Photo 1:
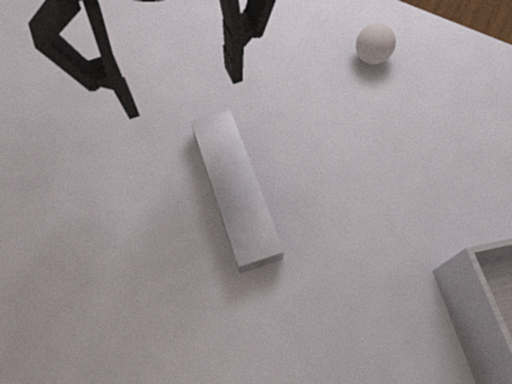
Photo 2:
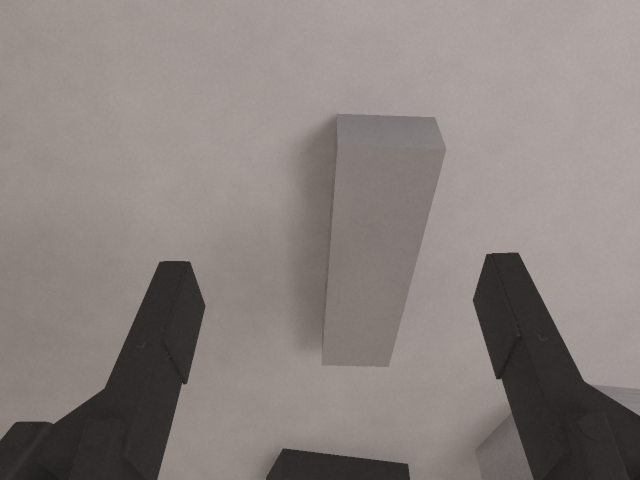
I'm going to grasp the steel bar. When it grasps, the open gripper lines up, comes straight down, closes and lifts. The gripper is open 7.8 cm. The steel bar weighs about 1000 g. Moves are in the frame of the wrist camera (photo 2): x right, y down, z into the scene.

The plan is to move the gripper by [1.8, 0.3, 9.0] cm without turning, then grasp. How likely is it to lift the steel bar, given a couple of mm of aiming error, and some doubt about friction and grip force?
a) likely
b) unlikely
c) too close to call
a

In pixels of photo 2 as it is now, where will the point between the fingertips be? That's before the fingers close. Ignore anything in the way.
[368, 270]

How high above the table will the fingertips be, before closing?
1.5 cm

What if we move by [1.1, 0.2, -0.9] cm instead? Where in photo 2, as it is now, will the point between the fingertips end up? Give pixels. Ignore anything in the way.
[381, 290]

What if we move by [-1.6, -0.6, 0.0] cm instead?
[279, 258]

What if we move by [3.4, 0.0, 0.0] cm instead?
[460, 281]

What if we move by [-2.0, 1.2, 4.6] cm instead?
[280, 301]
